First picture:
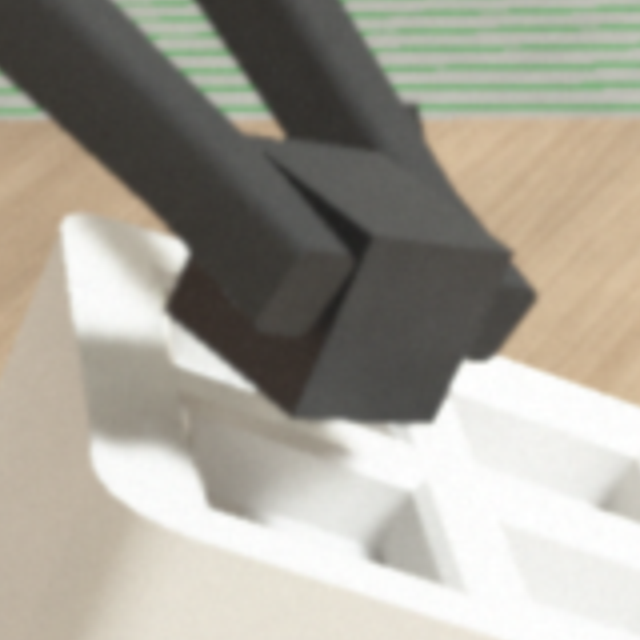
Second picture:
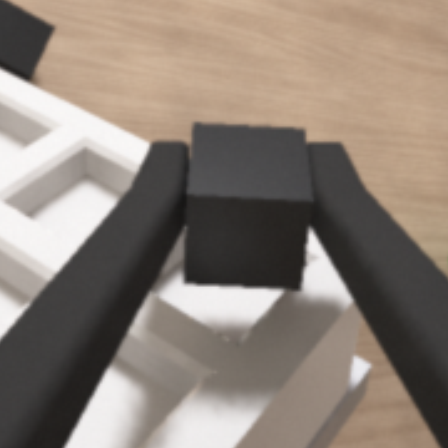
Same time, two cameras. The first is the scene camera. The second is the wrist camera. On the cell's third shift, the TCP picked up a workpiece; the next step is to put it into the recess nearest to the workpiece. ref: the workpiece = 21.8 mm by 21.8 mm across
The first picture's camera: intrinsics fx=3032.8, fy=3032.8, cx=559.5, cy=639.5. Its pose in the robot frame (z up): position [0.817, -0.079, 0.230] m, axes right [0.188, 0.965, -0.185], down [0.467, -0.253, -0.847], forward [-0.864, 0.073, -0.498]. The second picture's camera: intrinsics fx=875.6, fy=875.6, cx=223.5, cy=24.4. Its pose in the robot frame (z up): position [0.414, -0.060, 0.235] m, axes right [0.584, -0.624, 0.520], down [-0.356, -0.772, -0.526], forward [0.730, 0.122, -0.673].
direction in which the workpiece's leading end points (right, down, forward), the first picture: [-0.42, 0.83, 0.36]
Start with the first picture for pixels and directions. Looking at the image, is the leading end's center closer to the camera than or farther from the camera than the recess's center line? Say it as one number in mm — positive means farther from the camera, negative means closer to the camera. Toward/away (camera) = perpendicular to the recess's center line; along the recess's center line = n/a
1.0
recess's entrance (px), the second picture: x=220, y=264
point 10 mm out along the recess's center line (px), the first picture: x=357, y=408
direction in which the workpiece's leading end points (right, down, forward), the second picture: [-0.05, 0.88, 0.47]
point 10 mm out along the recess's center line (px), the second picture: x=222, y=227
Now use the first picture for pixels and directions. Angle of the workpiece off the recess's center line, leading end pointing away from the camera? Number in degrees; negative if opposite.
0
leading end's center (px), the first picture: x=299, y=370
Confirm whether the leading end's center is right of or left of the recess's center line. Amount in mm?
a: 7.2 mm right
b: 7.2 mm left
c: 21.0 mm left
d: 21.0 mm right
b
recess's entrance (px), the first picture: x=320, y=490
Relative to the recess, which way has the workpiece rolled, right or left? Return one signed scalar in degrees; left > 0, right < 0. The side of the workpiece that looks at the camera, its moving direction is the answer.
-35
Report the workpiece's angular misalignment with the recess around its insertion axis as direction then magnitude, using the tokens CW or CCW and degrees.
CCW 35
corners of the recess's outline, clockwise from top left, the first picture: x=192, y=399, x=416, y=476, x=454, y=585, x=214, y=505
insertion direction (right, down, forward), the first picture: [-0.42, 0.83, 0.36]
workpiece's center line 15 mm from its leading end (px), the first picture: x=355, y=244
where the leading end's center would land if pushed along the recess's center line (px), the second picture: x=238, y=288
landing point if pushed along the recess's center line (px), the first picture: x=259, y=459
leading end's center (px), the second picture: x=242, y=246
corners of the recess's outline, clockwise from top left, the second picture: x=127, y=272, x=207, y=204, x=309, y=258, x=236, y=337
